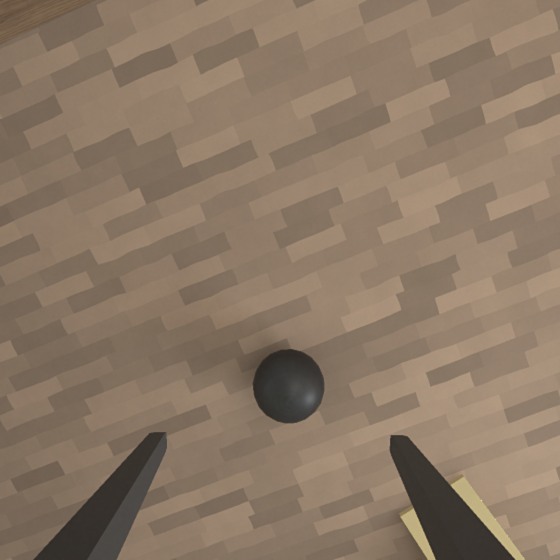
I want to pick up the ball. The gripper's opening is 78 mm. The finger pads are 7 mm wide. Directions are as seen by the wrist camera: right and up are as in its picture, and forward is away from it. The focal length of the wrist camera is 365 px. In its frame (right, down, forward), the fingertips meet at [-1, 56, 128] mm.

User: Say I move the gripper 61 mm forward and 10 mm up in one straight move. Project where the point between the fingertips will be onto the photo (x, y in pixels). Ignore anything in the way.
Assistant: [279, 370]

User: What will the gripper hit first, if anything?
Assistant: Nothing
